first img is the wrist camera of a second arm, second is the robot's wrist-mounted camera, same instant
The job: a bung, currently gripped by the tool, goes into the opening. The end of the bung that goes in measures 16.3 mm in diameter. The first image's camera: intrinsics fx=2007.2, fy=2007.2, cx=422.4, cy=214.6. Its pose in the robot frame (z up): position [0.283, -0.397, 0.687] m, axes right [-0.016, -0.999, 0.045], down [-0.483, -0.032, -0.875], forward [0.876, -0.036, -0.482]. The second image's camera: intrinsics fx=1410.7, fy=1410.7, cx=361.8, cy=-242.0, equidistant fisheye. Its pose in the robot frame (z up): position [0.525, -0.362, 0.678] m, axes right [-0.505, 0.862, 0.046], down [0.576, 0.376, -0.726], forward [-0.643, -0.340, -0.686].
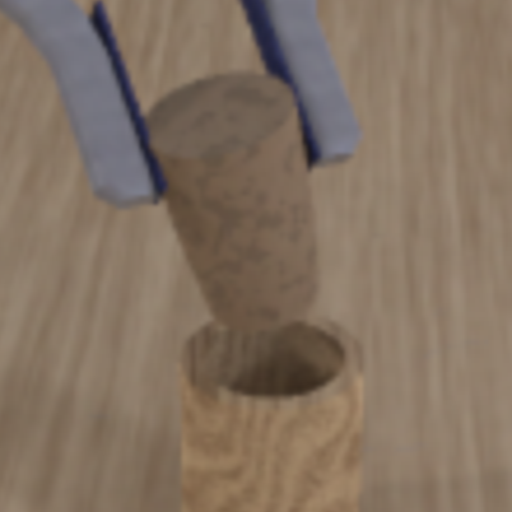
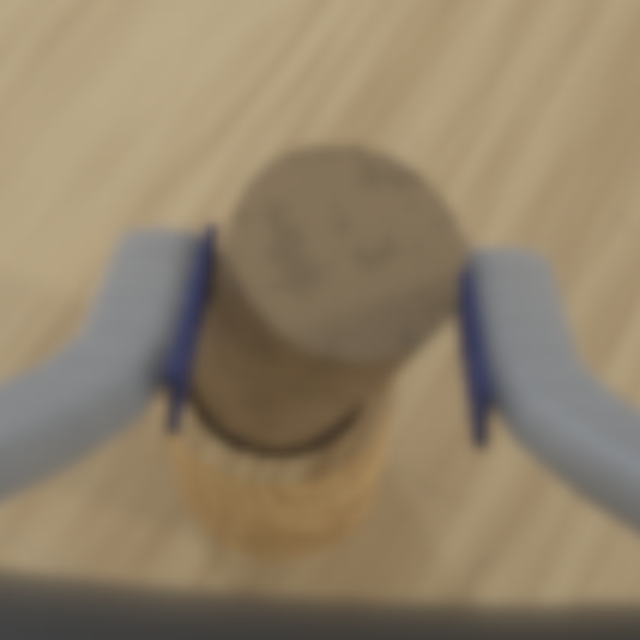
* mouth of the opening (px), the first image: x=272, y=357
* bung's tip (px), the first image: x=263, y=296
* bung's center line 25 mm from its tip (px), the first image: x=220, y=119
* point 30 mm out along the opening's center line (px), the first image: x=275, y=131
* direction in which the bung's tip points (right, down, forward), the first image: [0.15, 0.81, 0.57]
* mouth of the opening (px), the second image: x=277, y=371
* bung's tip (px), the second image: x=272, y=373
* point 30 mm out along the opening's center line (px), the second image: x=275, y=220
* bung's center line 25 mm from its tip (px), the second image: x=347, y=253
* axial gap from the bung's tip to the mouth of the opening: 7 mm
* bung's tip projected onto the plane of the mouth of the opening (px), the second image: x=272, y=400
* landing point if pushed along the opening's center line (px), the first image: x=263, y=344
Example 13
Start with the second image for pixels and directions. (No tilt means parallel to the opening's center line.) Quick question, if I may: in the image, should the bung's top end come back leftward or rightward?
It should come back 12.7° leftward.
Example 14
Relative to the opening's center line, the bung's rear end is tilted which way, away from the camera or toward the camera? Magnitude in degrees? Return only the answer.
toward, 1.1°
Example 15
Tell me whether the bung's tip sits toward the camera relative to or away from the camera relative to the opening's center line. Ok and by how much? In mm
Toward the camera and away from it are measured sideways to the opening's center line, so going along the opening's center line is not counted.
toward, 3 mm
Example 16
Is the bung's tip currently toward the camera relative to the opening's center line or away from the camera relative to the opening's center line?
toward
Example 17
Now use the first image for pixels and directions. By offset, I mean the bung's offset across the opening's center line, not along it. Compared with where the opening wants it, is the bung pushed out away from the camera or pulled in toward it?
Pushed out
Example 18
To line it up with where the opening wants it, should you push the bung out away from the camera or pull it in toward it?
Pull in
